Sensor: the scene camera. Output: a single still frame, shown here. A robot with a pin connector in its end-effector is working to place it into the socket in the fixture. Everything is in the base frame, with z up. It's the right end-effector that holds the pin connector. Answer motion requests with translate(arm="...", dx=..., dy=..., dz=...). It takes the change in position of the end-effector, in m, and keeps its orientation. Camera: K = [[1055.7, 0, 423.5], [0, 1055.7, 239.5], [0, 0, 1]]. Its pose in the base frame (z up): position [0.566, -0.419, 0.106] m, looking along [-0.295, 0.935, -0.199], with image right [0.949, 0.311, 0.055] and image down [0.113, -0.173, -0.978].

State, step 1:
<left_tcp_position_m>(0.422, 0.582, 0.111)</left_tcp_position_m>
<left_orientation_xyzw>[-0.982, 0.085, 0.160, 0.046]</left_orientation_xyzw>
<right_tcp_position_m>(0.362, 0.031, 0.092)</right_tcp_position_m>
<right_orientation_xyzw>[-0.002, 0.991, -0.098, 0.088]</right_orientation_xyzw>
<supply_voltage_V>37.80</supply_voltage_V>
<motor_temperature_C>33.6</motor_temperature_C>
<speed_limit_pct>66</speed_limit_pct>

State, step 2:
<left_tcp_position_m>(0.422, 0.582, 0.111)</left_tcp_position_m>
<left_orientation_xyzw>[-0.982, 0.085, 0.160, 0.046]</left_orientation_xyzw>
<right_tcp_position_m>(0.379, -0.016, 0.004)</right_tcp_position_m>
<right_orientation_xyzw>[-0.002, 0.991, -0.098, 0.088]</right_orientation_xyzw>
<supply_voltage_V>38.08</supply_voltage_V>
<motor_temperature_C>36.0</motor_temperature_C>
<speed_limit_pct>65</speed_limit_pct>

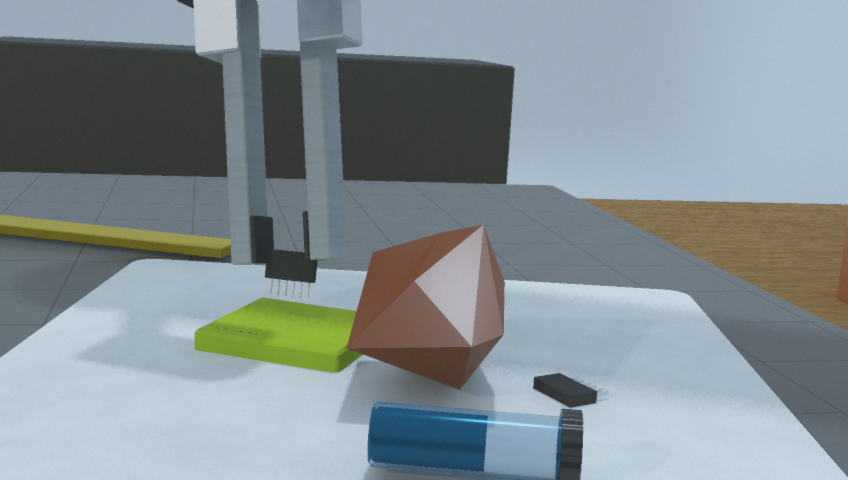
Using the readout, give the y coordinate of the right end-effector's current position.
-0.016 m
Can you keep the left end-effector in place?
translate(arm="left", dx=0.000, dy=0.000, dz=0.000)
